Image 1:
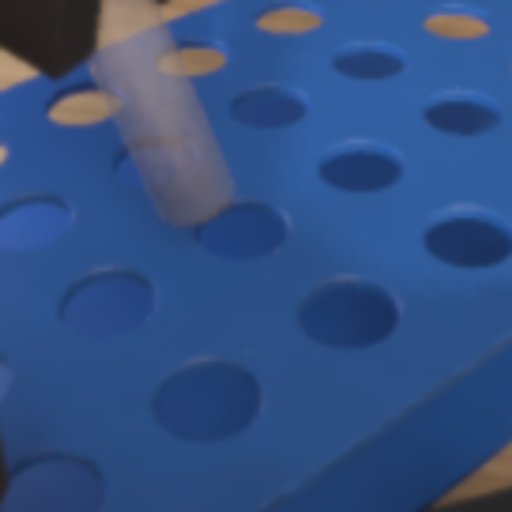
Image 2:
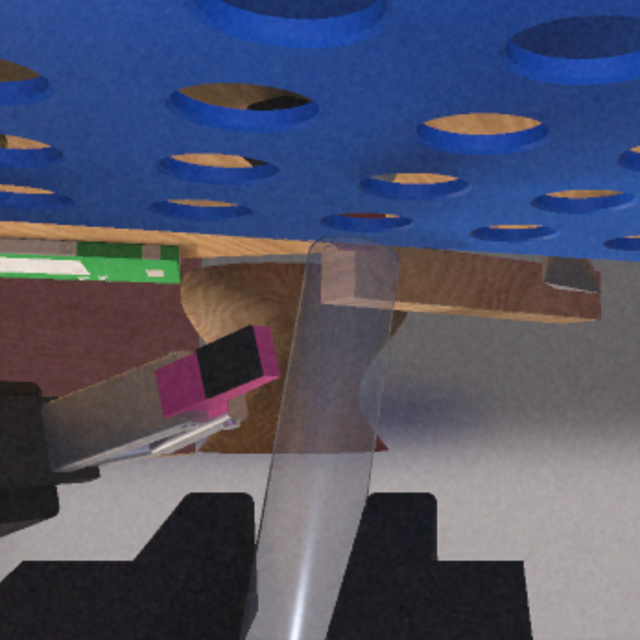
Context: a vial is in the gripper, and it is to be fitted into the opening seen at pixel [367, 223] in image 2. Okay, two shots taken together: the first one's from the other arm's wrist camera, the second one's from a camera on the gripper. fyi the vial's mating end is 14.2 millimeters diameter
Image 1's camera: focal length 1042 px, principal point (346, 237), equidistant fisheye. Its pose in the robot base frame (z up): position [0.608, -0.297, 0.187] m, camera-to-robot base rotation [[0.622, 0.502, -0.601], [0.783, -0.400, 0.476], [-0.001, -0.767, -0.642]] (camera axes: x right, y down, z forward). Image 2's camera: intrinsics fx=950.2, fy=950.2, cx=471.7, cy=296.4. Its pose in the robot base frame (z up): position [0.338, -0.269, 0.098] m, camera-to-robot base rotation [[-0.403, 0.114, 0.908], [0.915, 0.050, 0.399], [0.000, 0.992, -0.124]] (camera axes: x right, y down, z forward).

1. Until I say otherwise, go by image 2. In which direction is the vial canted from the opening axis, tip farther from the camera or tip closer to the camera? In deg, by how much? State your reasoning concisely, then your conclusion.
If it were straight, the vial would be seen about 80° from end-on
It's seen about 66° from end-on
Its rear end leans 80 - 66 = 14° closer to the camera, so its tip points farther from the camera
Final answer: farther, 14°
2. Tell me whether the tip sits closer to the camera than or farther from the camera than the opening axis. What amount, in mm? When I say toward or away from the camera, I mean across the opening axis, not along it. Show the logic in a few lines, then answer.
Image 2: tip at (355, 252), opening at (367, 223)
Image 1: tip at (199, 204), opening at (349, 310)
Let g be the gap along the axis, d the offset away from image 2's camera, and s the offset to the right in image 2
s ≈ -2.0 mm
In image 2 it looks 4.5 mm out along the axis: 0.98 g + 0.2 d = 4.5
In image 1 it looks -26.7 mm across the axis (right is positive): 0.83 d + 0.56 s = -26.7
Solving: g = 10.9 mm, d = -30.8 mm
Final answer: closer, 30.8 mm
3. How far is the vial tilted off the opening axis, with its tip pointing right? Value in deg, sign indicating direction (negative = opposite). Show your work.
Tip at (355, 252)
50 mm back along its center line: (302, 586)
If it were straight, that would be at (350, 584)
The difference has a component of 44.6 px left
At about 7.14 px/mm, that's 44.6 / 7.14 = 6.2 mm
Its rear end leans asin(6.2 / 50) = 7° that way, so its tip points right
Final answer: +7
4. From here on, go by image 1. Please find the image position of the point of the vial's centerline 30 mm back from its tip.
(134, 61)
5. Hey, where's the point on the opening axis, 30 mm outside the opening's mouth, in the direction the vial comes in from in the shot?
(349, 169)
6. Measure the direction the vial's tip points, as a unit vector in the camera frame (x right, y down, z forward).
[0.28, 0.76, 0.58]
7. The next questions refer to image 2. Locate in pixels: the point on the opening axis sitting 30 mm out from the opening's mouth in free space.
(365, 382)
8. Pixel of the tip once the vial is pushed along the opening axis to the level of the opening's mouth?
(356, 183)
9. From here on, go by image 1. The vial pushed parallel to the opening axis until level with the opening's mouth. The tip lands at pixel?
(204, 250)
